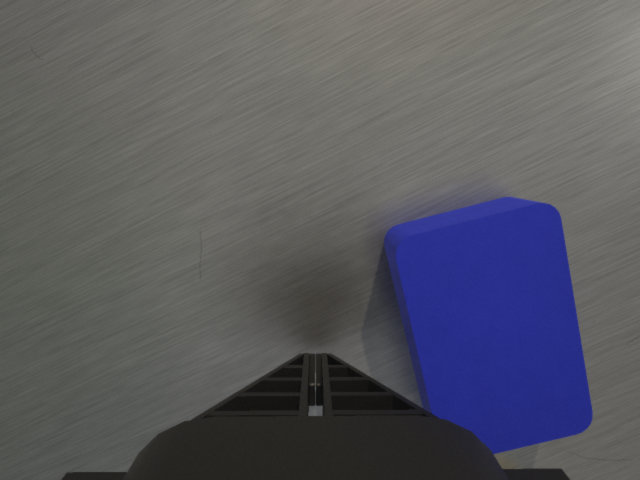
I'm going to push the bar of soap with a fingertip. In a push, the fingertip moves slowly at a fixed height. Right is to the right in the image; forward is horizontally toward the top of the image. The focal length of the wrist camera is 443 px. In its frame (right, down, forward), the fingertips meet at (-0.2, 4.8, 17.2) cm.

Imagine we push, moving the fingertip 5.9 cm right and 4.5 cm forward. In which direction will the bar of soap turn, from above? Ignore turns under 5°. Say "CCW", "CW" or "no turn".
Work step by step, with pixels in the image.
The push goes from (315, 363) to (472, 250).
In the image, it goes mostly right.
The center of mass is at (484, 325).
The push's line passes above the center of mass.
Pushing right, above the center of mass, turns it clockwise.
Answer: CW

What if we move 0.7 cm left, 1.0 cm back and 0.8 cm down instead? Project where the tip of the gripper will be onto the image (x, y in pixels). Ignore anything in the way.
(298, 378)

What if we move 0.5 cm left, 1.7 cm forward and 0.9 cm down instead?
(302, 314)
